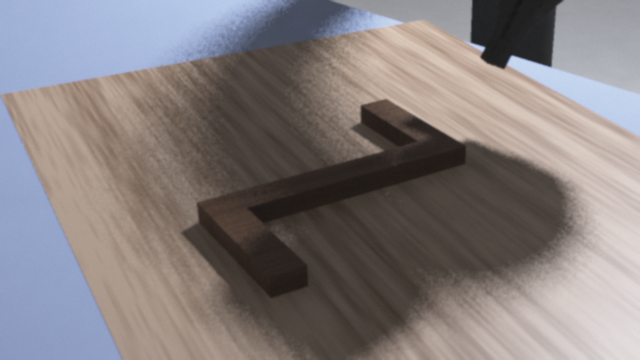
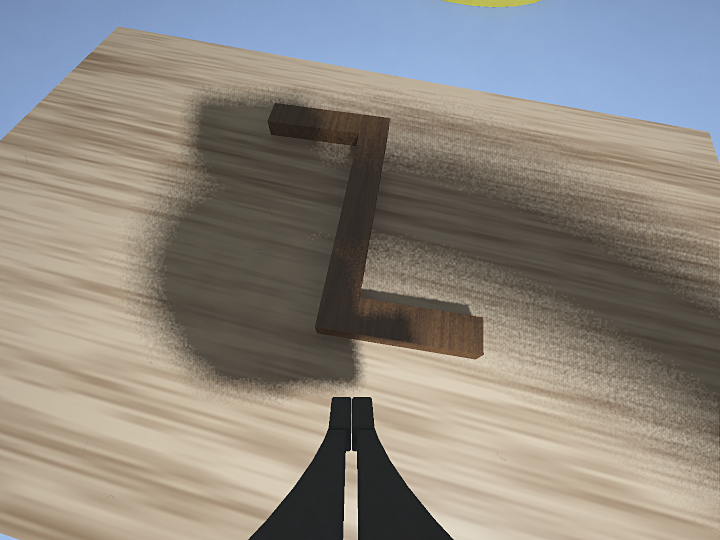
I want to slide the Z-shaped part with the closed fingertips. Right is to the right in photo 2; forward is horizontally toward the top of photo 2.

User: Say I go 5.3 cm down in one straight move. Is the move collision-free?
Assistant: No
